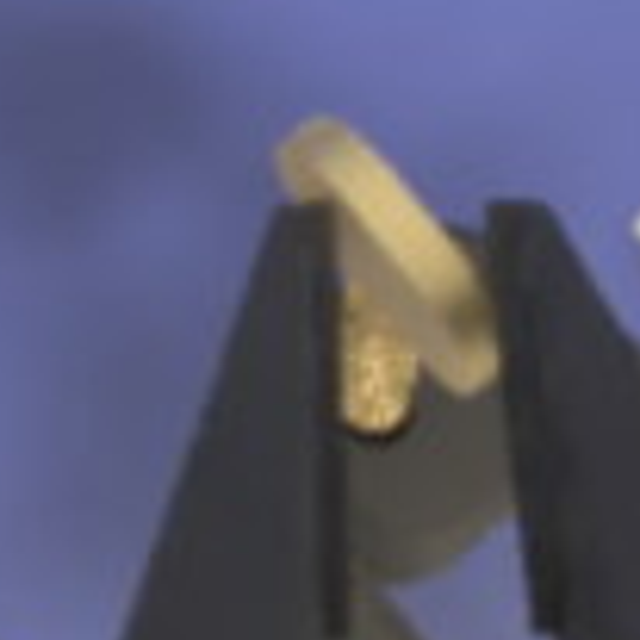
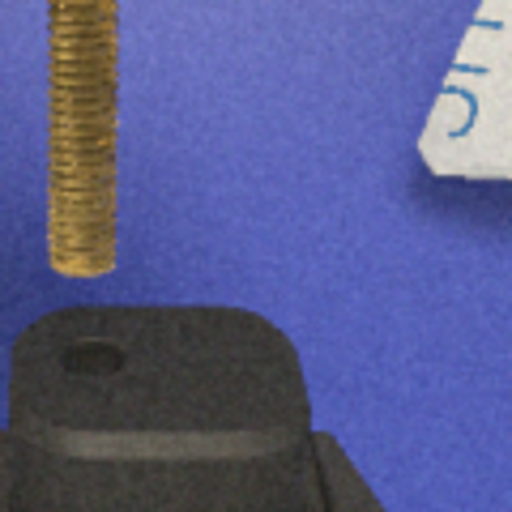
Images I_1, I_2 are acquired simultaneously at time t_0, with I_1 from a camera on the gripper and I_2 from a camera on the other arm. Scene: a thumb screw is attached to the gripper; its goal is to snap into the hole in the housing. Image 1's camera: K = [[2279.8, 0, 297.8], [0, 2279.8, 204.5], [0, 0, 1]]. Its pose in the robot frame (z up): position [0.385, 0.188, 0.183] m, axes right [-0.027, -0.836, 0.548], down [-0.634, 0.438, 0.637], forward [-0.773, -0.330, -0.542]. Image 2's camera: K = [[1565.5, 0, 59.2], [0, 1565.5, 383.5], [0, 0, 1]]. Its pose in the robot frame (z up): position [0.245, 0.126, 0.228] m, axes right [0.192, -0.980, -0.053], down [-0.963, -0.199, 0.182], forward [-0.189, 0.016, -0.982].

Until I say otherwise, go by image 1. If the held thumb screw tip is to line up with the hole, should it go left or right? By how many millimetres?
Right, 1.0 mm

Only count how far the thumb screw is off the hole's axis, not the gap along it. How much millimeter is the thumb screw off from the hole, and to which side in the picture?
1.0 mm to the left

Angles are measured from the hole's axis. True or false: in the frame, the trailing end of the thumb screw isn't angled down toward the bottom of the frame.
True

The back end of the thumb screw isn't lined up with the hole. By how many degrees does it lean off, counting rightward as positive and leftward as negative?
-2°
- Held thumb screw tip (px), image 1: [372, 394]
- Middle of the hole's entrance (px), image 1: [375, 409]
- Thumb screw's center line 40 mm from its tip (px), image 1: [393, 249]
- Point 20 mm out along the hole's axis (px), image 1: [395, 361]
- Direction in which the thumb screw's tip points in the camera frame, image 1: [0.00, 0.32, 0.95]
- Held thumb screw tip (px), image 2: [82, 263]
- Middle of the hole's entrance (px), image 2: [94, 355]
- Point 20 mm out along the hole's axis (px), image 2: [96, 147]
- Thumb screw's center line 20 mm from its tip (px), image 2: [83, 35]
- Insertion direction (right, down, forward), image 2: [0.00, 0.85, 0.53]
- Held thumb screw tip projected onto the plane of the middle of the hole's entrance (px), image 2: [81, 354]
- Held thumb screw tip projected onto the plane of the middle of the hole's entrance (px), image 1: [364, 415]
